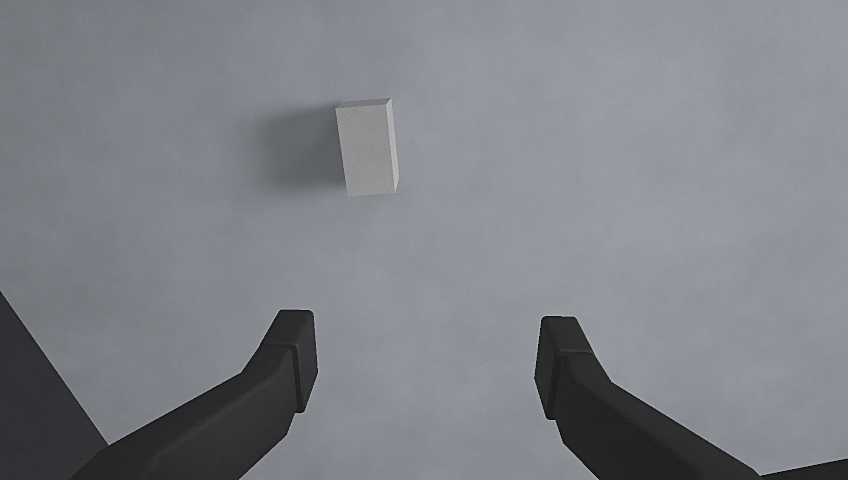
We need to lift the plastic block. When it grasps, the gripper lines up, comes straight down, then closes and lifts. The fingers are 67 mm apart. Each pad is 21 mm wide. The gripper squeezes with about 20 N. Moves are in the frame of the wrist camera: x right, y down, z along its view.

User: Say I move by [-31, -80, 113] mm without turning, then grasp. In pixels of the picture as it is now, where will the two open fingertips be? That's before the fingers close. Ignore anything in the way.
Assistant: [305, 148] and [430, 151]

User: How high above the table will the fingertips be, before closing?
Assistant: 30 mm

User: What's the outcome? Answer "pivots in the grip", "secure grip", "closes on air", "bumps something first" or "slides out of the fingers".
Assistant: secure grip
